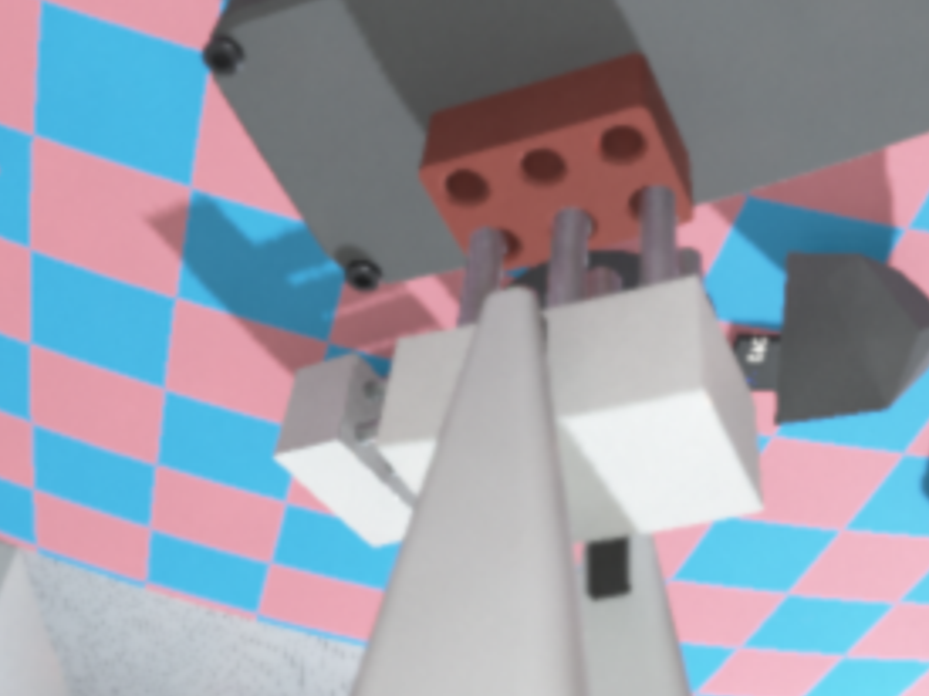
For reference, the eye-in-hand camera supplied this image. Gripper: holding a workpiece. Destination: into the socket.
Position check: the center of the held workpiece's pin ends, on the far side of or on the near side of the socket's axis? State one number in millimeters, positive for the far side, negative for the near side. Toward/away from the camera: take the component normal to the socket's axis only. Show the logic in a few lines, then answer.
Leading end at [587, 250], socket at [557, 197]
Gap along the axis ≈ 13.0 mm
Pushed straight in, it lands at [588, 188]
Its miss has a component of 9.7 px to the near side
Scale that way ≈ 5.2 px/mm
Offset = 9.7 / 5.2 = 1.9 mm
Final answer: -1.9
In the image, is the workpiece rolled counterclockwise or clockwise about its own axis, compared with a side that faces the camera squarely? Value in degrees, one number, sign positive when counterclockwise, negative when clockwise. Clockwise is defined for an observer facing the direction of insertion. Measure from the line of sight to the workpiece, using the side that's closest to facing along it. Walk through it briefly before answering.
Across its leading end, its midline runs from [494, 271] to [683, 226]
Square to the camera, that would run from [486, 244] to [688, 254]
So it's rolled about 23° counterclockwise
Final answer: 23
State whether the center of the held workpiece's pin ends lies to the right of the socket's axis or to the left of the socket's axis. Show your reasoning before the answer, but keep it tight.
Leading end at [587, 250], socket at [557, 197]
Gap along the axis ≈ 13.0 mm
Pushed straight in, it lands at [588, 188]
Its miss has a component of 31.0 px right
Scale that way ≈ 6.96 px/mm
Offset = 31.0 / 6.96 = 4.5 mm
Final answer: Right
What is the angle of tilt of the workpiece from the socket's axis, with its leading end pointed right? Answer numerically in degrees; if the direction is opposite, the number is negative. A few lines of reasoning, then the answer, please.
Leading end at [587, 250]
30 mm back along its center line: [577, 425]
If it were straight, that would be at [582, 422]
The difference has a component of 5.0 px left
At about 8.66 px/mm, that's 5.0 / 8.66 = 0.6 mm
Its tail end leans asin(0.6 / 30) = 1° that way, so its leading end points right
Final answer: 1
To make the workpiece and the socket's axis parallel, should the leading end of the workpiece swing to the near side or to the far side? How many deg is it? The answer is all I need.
1° to the far side
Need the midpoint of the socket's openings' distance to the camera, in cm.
17.4 cm
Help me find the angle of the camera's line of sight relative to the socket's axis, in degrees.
41
